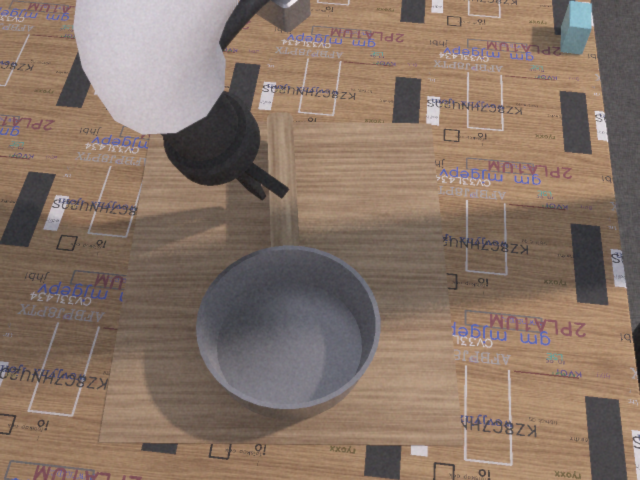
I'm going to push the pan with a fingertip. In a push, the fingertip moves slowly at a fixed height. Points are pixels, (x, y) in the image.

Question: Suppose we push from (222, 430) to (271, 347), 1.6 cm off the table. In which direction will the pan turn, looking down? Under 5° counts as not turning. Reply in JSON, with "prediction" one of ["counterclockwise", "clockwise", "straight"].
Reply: {"prediction": "straight"}
